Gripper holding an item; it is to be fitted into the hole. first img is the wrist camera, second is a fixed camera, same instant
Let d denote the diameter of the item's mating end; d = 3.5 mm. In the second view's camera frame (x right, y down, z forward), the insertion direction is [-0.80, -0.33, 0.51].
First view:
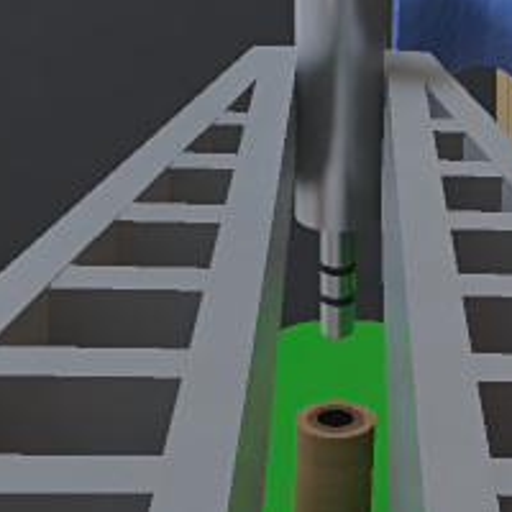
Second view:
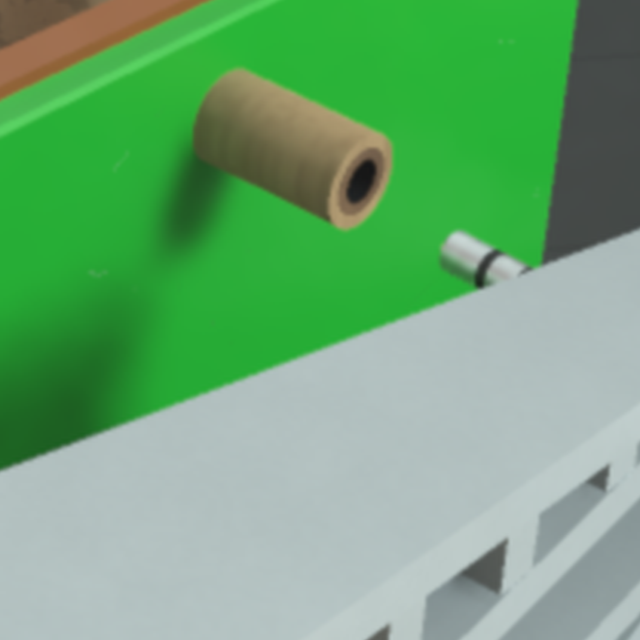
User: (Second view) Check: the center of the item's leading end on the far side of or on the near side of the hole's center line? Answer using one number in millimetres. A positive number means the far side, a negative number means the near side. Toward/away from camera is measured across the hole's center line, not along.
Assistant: -2.7
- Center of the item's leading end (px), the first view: (337, 334)
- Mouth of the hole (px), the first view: (335, 418)
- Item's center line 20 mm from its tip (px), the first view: (339, 158)
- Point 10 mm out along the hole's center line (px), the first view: (338, 333)
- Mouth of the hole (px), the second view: (361, 181)
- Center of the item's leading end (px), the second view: (448, 248)
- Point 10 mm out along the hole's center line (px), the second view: (457, 227)
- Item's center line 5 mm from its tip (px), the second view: (496, 273)
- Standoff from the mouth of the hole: 11.5 mm
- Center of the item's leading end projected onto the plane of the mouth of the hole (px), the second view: (337, 194)
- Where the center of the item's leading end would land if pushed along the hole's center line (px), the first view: (333, 433)

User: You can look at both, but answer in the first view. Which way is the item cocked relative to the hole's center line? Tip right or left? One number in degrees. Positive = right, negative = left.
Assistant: +1

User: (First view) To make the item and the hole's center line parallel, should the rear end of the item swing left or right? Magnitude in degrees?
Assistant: 1° right

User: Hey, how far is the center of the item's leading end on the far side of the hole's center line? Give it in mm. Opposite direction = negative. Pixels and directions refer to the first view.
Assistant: -3.2

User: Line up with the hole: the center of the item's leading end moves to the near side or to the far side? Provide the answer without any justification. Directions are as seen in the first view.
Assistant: Far side
